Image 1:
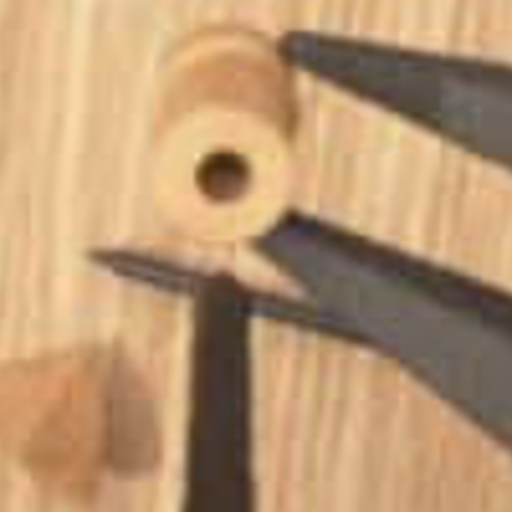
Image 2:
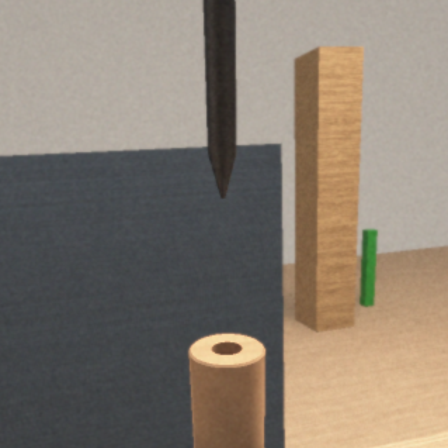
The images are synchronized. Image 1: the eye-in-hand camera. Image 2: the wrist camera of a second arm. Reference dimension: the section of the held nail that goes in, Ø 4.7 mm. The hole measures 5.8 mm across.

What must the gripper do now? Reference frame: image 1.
It's lined up and straight, so slide it straight in.
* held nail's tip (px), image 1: (222, 272)
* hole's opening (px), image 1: (224, 177)
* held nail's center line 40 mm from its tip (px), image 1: (218, 485)
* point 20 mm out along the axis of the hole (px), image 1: (223, 243)
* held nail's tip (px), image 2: (223, 198)
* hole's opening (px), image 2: (226, 348)
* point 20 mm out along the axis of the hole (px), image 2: (224, 241)
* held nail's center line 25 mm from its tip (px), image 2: (219, 21)
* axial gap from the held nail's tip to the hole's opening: 27 mm
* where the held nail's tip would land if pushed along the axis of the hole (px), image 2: (226, 348)
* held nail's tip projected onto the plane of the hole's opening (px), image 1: (224, 178)
